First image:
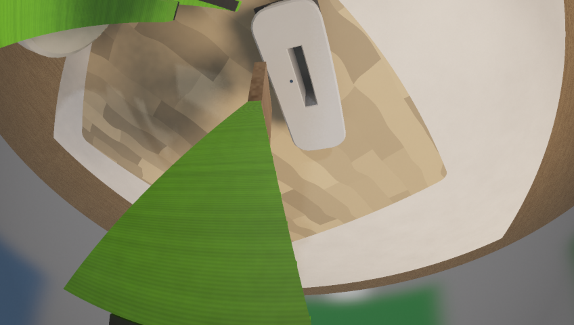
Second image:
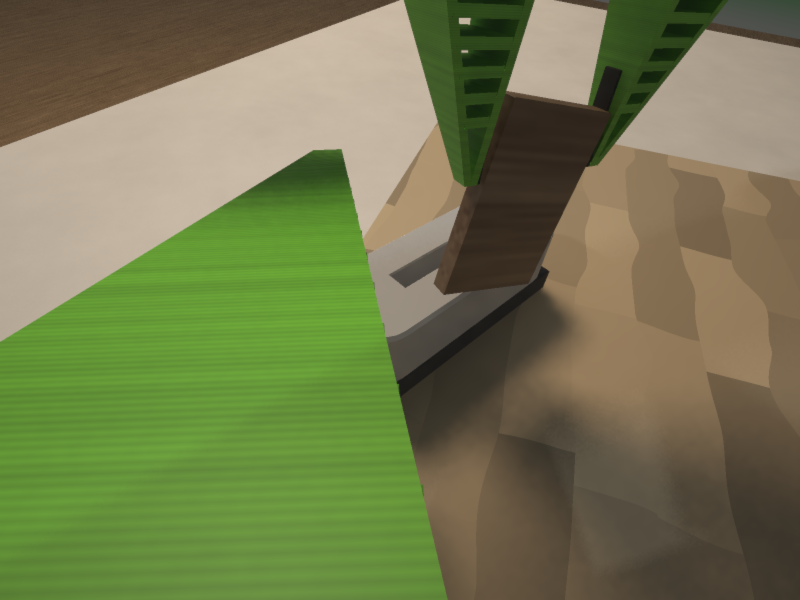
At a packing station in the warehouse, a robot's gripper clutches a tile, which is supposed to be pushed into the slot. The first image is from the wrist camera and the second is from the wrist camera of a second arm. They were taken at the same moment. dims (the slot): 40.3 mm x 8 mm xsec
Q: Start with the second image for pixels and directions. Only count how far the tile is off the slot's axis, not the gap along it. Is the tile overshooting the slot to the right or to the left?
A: right

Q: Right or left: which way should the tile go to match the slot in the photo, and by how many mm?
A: Left, 18 mm

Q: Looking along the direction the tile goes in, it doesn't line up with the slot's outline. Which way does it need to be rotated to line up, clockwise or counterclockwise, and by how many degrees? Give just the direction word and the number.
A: counterclockwise 15

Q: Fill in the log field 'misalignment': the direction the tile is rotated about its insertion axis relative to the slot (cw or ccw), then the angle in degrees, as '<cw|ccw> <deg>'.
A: cw 15

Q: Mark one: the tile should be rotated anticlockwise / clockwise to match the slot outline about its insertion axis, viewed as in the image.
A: anticlockwise

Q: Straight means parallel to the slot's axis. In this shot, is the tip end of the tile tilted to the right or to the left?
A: It's tilted to the left.

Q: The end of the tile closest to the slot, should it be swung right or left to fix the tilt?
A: It should be swung right.

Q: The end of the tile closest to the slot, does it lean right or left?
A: It leans left.

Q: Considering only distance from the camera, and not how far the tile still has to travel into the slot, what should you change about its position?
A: Move it farther from the camera

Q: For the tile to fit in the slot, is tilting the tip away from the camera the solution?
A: Yes
